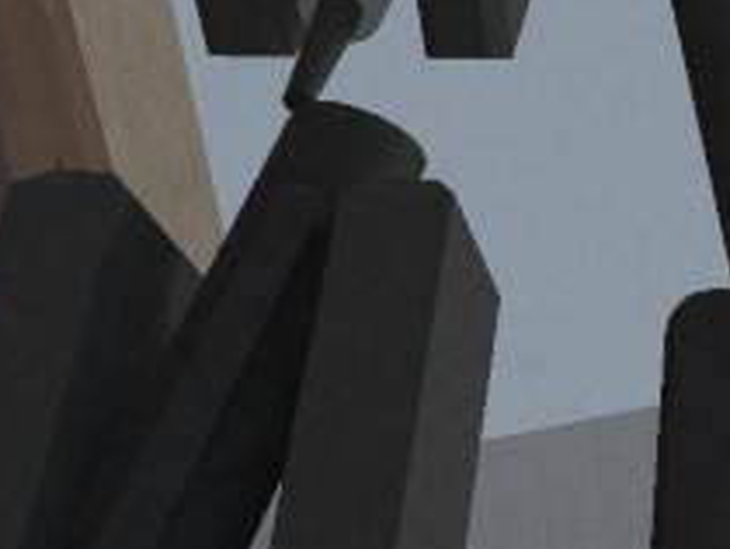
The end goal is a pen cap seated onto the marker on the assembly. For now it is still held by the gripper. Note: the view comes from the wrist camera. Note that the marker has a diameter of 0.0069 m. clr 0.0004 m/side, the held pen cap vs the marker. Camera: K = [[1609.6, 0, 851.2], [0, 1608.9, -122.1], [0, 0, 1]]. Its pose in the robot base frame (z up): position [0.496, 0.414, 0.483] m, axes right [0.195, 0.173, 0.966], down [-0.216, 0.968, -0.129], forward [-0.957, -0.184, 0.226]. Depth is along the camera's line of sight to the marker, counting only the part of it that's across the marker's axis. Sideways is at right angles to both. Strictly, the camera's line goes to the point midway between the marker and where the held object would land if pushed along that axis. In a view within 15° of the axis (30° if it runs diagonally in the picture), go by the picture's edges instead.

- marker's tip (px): (297, 101)
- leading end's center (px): (361, 135)
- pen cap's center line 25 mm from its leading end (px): (177, 508)
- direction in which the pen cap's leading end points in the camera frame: [0.25, -0.78, 0.58]
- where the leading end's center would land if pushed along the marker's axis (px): (369, 114)
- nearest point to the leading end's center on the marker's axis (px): (288, 122)
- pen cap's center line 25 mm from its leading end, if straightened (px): (239, 438)

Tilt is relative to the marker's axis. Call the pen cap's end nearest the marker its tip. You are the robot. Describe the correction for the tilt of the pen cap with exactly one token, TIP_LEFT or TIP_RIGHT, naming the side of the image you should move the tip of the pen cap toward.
TIP_LEFT

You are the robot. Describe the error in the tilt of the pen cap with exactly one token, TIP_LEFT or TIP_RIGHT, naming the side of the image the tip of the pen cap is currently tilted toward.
TIP_RIGHT

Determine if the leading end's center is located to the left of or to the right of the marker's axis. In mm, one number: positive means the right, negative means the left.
+4.7

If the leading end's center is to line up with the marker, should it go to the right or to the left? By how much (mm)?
left, 4.7 mm

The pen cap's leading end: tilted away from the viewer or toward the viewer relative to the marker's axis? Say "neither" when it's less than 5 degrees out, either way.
toward

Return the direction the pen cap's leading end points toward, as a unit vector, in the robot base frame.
[-0.33, -0.81, 0.48]

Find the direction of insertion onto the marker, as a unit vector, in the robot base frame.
[-0.71, -0.66, 0.26]

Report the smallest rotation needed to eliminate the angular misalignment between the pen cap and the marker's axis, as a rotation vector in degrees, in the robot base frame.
[6, -15, -21]
